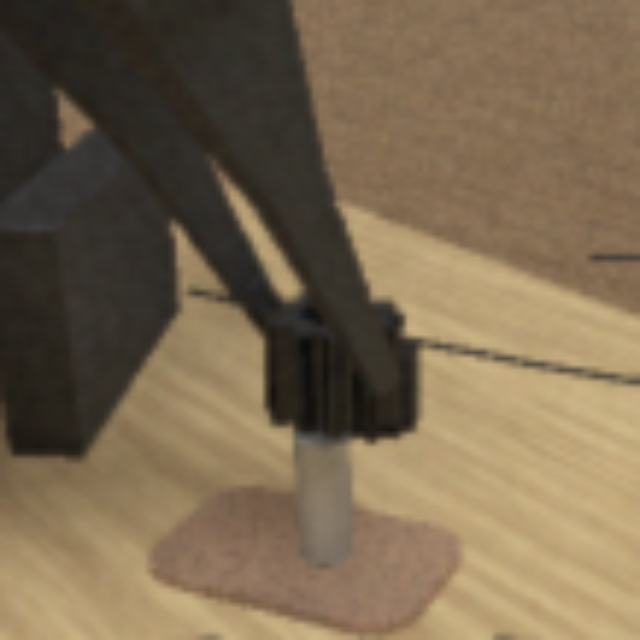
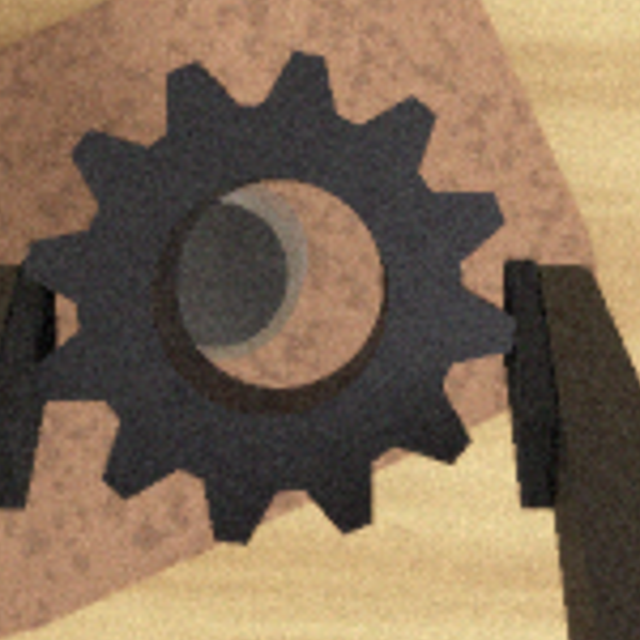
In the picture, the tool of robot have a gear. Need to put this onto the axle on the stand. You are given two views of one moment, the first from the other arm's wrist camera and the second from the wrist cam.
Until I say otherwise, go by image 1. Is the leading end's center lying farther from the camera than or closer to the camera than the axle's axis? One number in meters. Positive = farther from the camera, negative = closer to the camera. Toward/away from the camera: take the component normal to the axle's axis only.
-0.0040
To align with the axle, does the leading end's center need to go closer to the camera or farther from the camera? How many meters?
farther, 0.0040 m
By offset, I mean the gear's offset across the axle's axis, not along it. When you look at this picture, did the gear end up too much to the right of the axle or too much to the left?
right
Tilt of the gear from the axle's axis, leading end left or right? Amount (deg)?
left, 1°
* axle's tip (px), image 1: (322, 430)
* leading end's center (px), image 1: (334, 410)
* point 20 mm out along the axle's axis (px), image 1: (319, 346)
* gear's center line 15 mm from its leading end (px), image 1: (333, 344)
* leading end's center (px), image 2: (279, 283)
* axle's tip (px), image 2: (215, 274)
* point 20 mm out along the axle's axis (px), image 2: (198, 292)
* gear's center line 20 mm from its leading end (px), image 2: (270, 295)
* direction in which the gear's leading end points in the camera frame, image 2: [0.00, 0.07, 1.00]
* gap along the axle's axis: 0.0067 m
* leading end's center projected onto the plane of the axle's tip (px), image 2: (282, 277)
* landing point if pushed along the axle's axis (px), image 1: (334, 438)
